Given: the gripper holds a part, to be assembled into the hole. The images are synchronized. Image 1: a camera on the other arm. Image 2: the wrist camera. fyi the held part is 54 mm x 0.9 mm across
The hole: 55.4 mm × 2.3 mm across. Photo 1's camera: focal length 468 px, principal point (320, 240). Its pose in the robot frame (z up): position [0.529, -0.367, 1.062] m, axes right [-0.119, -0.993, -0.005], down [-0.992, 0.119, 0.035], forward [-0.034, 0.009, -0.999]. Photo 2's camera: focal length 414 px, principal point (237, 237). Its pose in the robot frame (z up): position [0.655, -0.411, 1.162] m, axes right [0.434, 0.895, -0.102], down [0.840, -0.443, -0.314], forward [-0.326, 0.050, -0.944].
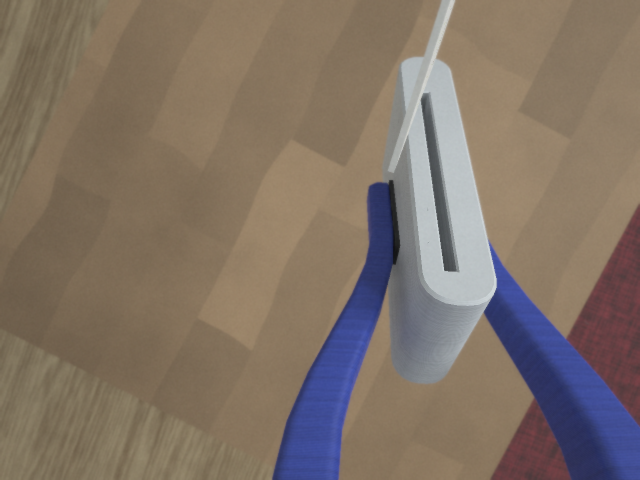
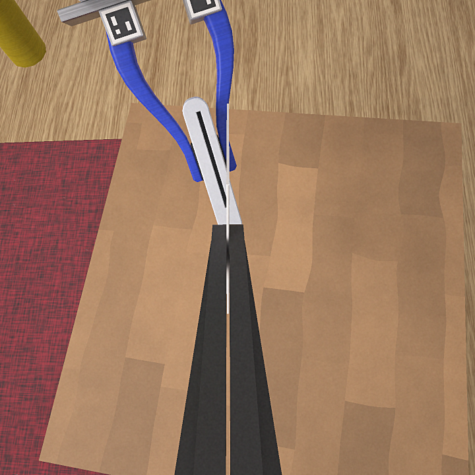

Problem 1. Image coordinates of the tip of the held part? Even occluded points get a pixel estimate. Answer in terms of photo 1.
(416, 104)

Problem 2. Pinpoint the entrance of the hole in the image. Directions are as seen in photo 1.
(435, 165)

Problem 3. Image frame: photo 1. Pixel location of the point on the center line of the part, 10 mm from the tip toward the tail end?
(434, 50)

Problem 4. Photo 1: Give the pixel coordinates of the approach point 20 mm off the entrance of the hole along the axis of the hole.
(458, 85)

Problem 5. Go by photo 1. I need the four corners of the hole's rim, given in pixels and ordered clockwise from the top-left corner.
(419, 91), (428, 92), (457, 269), (444, 269)

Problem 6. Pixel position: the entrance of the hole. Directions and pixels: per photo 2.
(213, 161)

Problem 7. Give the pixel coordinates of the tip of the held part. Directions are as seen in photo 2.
(227, 156)

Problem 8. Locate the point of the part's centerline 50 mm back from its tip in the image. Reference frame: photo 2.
(227, 204)

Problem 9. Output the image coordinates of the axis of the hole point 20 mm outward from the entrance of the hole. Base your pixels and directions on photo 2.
(215, 168)

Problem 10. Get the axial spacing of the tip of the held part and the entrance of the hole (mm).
17.9 mm

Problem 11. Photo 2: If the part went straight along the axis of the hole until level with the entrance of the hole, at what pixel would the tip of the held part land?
(225, 151)

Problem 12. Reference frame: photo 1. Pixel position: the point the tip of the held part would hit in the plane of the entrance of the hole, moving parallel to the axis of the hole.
(401, 175)

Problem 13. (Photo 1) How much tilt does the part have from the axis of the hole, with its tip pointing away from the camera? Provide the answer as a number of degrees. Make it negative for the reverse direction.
-14

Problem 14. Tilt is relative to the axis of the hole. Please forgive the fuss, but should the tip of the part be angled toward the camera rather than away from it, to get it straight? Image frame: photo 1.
No

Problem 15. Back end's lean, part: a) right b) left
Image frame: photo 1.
a

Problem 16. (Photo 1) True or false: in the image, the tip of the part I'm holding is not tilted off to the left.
False

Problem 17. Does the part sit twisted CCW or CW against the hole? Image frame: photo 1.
It sits twisted 16° CW.

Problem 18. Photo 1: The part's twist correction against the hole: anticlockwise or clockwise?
The twist correction is anticlockwise.

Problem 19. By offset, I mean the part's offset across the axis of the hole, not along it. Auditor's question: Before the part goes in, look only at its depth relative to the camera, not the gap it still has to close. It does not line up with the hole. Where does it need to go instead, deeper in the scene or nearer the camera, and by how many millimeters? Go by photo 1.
Deeper in the scene, 5.2 mm

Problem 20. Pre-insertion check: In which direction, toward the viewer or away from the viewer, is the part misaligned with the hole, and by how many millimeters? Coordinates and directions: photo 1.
Toward the viewer, 5.2 mm
